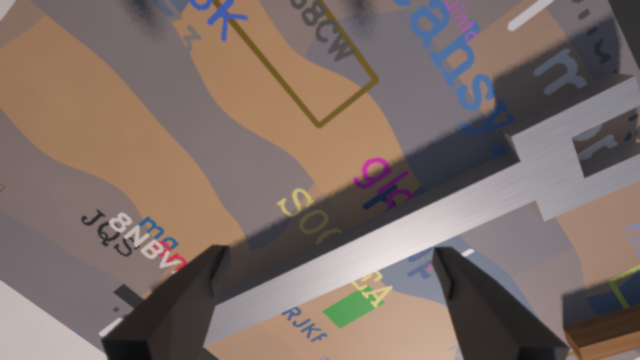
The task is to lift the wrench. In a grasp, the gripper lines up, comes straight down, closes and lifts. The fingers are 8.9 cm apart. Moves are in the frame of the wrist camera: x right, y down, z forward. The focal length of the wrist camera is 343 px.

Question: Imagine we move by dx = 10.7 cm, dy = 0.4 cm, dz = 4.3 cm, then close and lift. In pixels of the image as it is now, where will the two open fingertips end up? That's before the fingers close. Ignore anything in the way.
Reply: [437, 244] and [596, 245]

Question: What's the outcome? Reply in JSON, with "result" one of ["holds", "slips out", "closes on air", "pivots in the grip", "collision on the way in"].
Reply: {"result": "collision on the way in"}
